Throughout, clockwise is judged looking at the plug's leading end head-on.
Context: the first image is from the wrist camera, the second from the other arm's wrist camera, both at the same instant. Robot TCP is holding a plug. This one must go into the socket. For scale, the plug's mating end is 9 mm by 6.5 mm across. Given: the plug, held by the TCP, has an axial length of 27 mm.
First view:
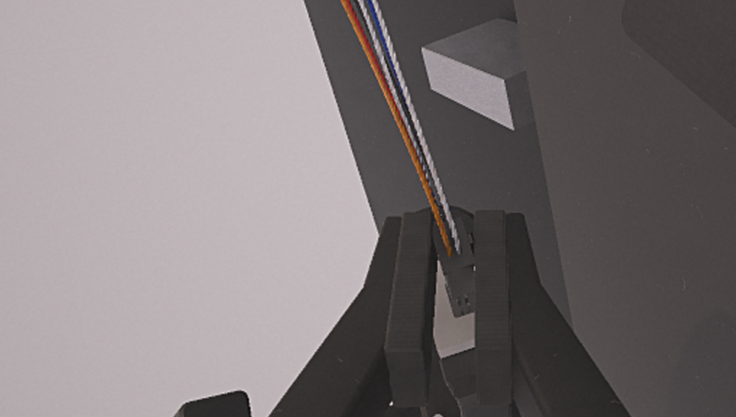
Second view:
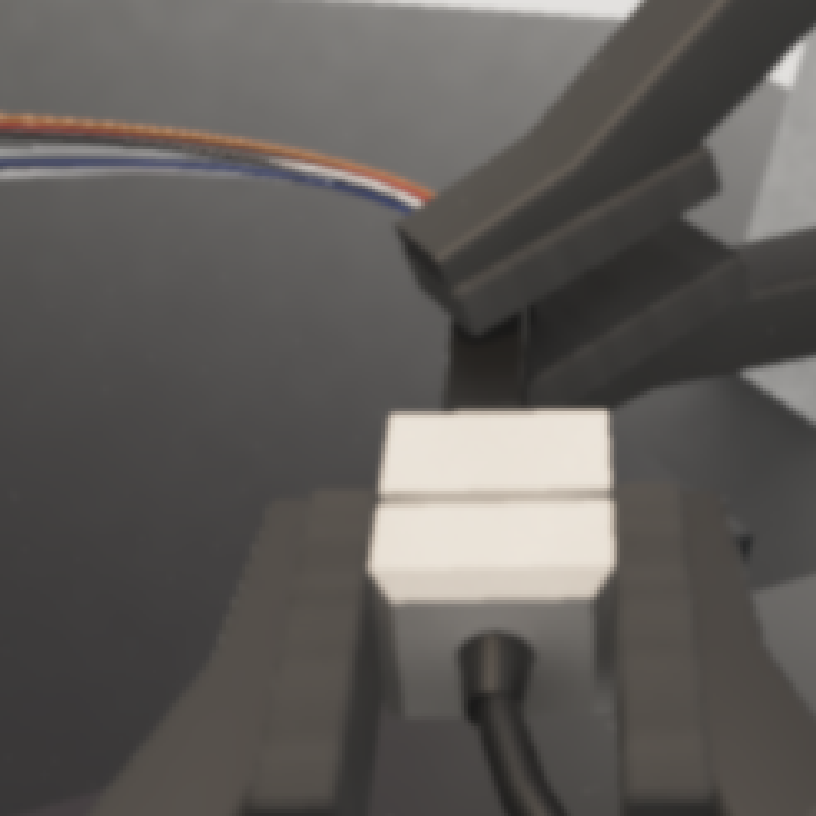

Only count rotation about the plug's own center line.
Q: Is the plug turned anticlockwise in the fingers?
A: No
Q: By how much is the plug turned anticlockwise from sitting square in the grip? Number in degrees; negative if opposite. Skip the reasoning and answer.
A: -16.3
